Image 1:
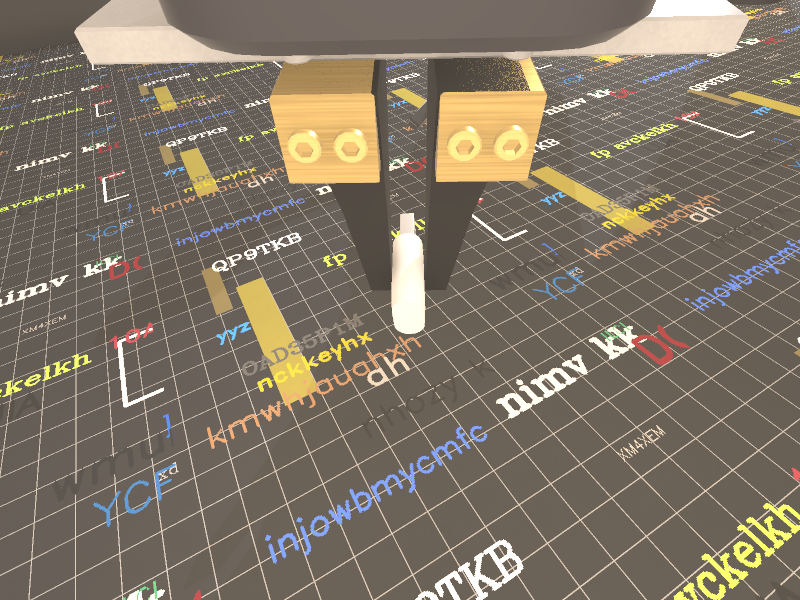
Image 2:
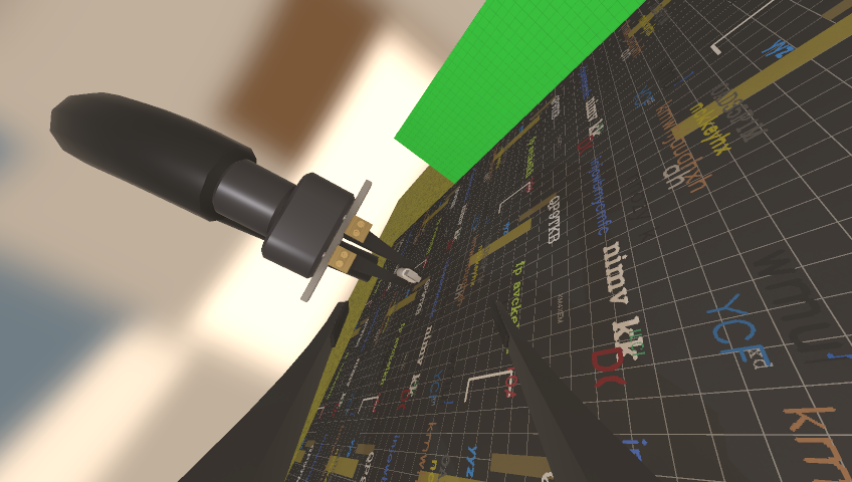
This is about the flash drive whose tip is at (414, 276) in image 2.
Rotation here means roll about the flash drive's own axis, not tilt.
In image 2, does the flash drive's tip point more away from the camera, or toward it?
Toward
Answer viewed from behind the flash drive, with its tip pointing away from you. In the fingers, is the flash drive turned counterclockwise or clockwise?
Counterclockwise
